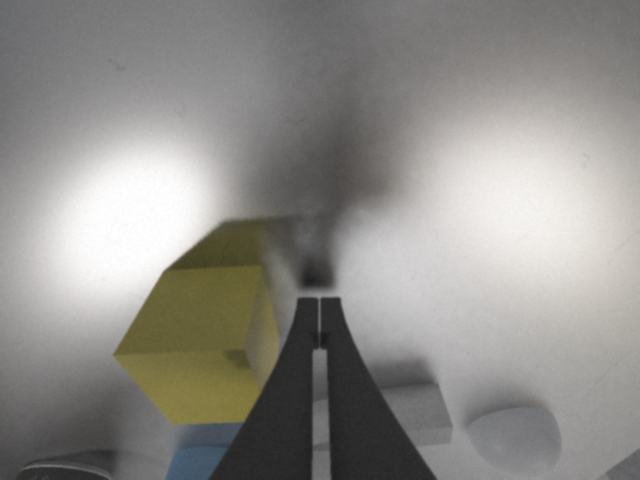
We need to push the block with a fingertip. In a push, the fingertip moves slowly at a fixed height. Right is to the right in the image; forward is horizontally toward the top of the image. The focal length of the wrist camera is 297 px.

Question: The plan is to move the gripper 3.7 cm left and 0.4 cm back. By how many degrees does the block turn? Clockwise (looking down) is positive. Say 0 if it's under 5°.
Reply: -18

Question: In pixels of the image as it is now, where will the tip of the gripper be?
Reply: [230, 313]

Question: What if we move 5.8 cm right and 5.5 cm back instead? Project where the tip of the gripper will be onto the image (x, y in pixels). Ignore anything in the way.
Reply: [429, 374]

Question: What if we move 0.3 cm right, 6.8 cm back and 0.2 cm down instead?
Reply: [325, 383]

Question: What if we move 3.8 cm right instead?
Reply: [410, 304]
